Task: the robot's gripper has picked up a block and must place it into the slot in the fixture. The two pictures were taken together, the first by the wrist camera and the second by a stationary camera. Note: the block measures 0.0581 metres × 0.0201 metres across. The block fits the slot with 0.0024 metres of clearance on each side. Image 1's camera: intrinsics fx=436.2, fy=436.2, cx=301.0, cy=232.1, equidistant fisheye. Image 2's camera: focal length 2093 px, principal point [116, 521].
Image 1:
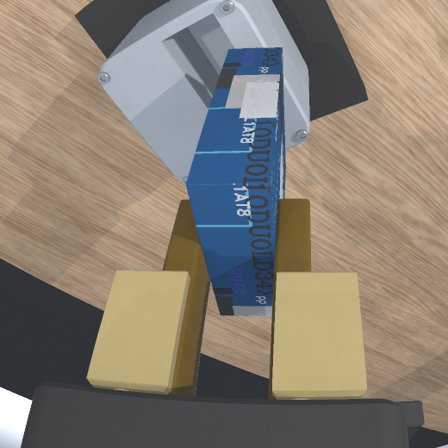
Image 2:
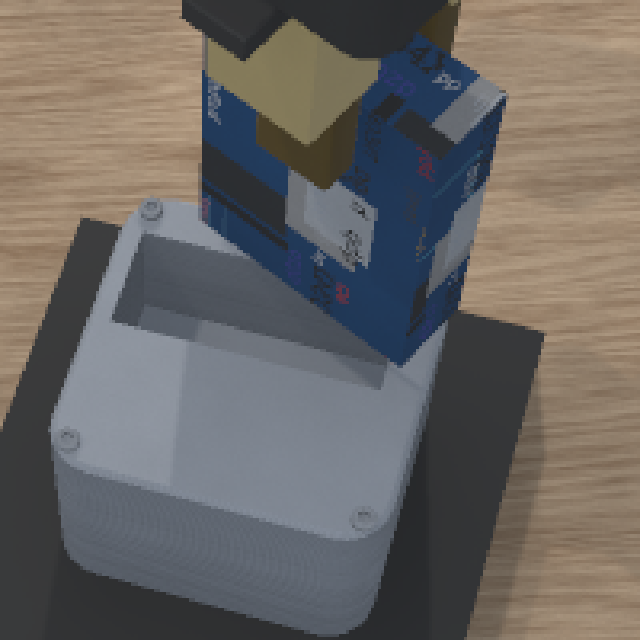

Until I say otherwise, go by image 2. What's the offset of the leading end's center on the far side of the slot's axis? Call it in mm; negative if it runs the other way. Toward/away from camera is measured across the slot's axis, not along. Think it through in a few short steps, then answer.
Image 2: leading end at [327, 264], slot at [259, 309]
Image 1: leading end at [259, 112], slot at [225, 87]
Let g be the gap along the axis, d the offset away from image 2's camera, and s the offset to the right in image 2
s ≈ 14.3 mm
In image 2 it looks 11.0 mm out along the axis: 0.52 g + 0.85 d - 0.02 s = 11.0
In image 1 it looks 6.1 mm out along the axis: 0.5 g - 0.71 d + 0.49 s = 6.1
Solving: g = 9.1 mm, d = 7.7 mm
Answer: +7.7
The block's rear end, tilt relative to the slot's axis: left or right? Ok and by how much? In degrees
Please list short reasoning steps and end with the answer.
Leading end at [327, 264]
30 mm back along its center line: [336, 187]
If it were straight, that would be at [336, 187]
The difference has a component of 0.0 px left
At about 4.77 px/mm, that's 0.0 / 4.77 = 0.0 mm
Its rear end leans asin(0.0 / 30) = 0° that way
Answer: 0 deg
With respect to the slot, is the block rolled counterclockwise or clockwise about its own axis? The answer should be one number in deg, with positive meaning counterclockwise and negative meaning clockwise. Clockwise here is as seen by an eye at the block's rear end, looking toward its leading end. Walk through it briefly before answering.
Across its leading end, its midline runs from [229, 192] to [429, 338]
Matched to the slot, that would run from [202, 233] to [454, 295]
So it's rolled about 25° clockwise
Answer: -25
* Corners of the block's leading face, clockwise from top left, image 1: [228, 48], [282, 47], [285, 166], [241, 167]
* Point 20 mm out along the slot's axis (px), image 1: [218, 112]
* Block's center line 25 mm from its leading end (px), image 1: [254, 148]
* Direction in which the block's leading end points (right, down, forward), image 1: [0.00, -0.74, 0.67]
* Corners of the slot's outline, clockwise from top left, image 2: [142, 231], [407, 298], [380, 390], [110, 321]
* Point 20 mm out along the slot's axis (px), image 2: [262, 261]
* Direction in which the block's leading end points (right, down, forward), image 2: [0.03, 0.43, 0.90]
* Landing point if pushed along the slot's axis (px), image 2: [324, 285]
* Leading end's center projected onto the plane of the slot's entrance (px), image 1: [261, 101]
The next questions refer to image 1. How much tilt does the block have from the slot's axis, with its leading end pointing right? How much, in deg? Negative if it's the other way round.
0
